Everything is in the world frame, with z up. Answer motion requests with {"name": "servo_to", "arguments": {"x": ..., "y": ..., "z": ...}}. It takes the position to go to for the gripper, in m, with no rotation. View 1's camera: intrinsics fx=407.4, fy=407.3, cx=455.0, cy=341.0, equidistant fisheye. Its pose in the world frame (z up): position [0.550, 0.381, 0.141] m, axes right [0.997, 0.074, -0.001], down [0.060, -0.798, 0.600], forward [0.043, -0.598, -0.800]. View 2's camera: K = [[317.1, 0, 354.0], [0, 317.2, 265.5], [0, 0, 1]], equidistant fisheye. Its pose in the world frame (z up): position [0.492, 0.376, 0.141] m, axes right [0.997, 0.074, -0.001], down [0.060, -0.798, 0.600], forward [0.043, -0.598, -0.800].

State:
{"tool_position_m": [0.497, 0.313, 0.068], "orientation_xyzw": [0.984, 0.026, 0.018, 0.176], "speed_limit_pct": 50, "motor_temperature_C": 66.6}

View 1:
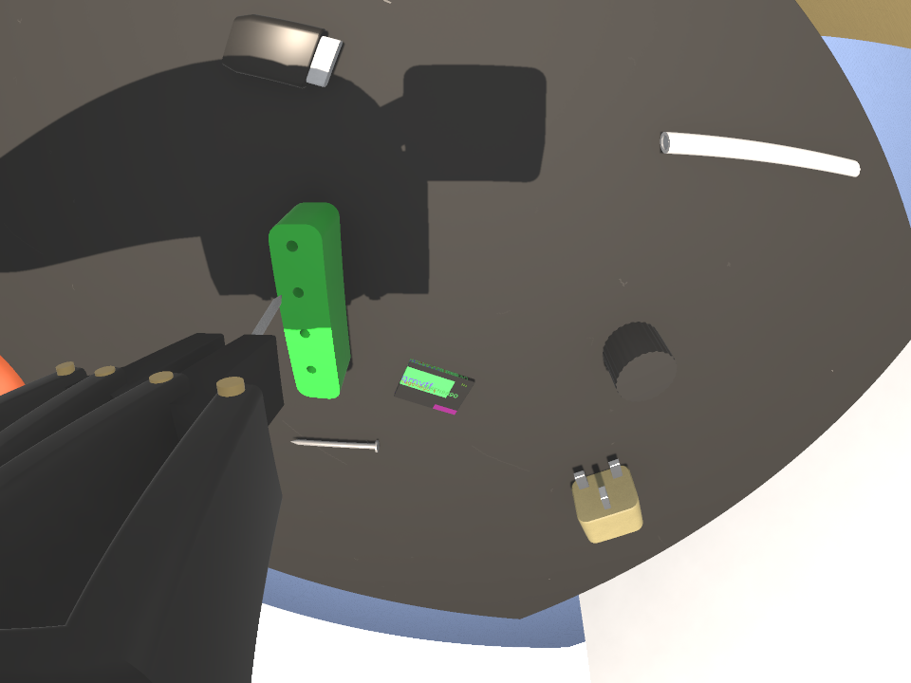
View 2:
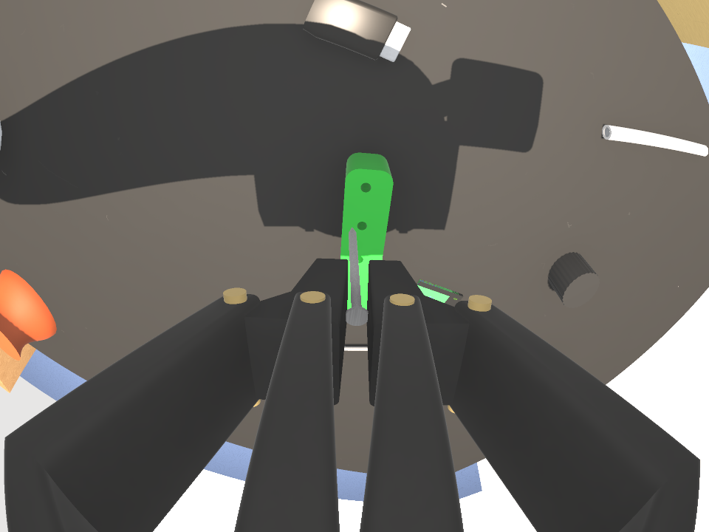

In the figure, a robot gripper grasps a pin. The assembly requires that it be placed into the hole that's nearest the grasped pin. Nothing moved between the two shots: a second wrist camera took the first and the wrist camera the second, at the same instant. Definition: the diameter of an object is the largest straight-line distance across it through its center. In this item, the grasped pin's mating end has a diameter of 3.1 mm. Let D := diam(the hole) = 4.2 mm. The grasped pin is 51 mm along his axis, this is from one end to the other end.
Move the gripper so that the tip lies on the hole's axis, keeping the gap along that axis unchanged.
{"name": "servo_to", "arguments": {"x": 0.501, "y": 0.311, "z": 0.068}}
